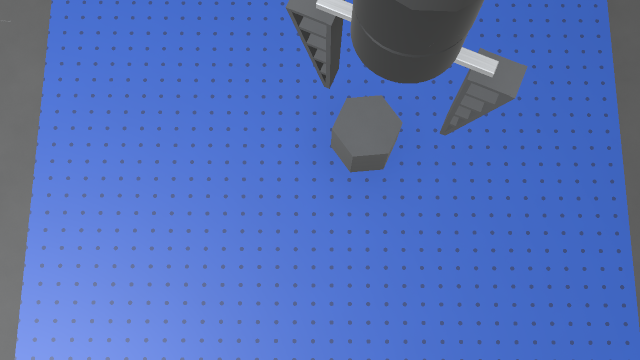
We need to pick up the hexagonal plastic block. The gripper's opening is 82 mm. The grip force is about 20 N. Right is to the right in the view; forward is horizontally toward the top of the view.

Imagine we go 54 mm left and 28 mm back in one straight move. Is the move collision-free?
Yes.
